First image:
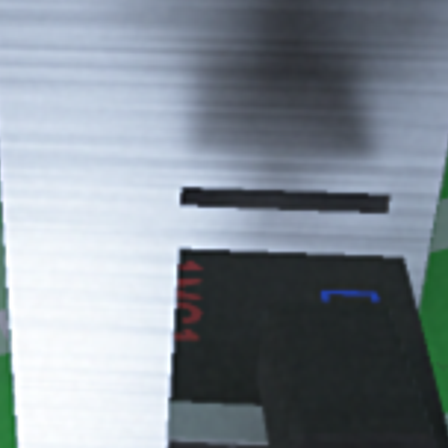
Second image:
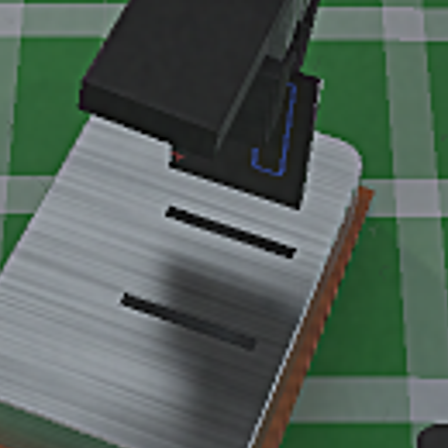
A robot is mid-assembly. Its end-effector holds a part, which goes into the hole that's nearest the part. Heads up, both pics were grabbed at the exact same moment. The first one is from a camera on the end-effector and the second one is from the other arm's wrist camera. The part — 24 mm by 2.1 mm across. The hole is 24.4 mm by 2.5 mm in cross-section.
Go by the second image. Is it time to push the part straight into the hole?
Yes. It's lined up and straight, so slide it straight in.
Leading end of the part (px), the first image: (289, 259)
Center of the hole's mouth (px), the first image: (284, 200)
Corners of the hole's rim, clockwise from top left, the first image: (180, 186), (391, 194), (387, 213), (180, 206)
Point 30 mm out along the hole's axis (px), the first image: (297, 348)
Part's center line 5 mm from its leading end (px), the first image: (292, 284)
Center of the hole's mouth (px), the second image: (229, 232)
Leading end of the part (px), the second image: (235, 185)
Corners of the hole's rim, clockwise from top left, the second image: (169, 205), (296, 248), (291, 259), (163, 215)
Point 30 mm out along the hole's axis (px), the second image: (243, 123)
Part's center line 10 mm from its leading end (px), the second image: (239, 148)
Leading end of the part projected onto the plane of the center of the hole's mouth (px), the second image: (229, 232)
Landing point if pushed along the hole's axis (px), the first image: (284, 200)
